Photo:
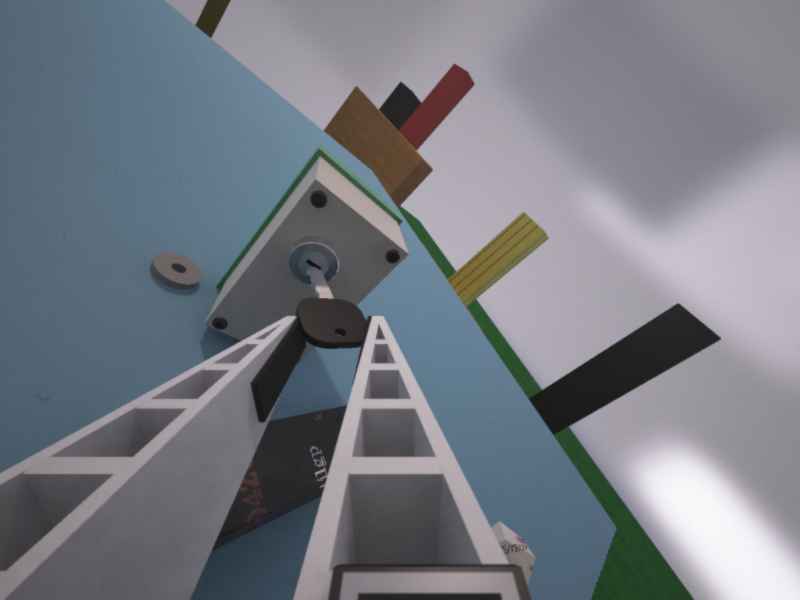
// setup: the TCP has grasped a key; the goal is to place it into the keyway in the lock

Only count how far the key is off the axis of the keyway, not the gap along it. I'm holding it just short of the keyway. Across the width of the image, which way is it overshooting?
To the left.

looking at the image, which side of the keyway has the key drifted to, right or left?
left

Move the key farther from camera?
No

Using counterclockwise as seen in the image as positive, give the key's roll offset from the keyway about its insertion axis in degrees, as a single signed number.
22

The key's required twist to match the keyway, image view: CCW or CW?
CW

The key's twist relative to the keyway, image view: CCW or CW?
CCW

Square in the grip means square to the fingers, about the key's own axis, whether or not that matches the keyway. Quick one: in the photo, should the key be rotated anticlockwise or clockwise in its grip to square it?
It should be rotated anticlockwise in its grip.

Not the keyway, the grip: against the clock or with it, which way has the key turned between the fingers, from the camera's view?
with

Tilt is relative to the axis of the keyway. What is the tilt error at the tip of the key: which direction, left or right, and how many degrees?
Left, 16°

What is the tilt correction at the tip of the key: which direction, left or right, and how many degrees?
Right, 16°
